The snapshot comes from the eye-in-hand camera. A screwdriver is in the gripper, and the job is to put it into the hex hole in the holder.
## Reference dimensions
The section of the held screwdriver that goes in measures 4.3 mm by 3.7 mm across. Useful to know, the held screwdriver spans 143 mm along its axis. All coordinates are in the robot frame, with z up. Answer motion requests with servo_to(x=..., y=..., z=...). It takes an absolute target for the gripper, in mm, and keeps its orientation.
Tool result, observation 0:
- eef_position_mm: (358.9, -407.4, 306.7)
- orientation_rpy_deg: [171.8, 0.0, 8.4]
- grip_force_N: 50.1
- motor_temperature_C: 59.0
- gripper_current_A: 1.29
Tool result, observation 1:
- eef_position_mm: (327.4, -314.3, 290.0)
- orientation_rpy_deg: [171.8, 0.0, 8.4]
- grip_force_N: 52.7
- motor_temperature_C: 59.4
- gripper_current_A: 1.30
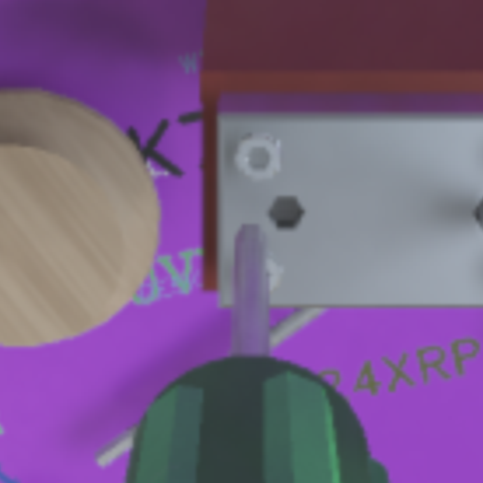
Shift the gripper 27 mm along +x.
servo_to(x=354.4, y=-314.3, z=290.0)
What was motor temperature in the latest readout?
59.4 C
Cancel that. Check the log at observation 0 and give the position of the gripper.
(358.9, -407.4, 306.7)
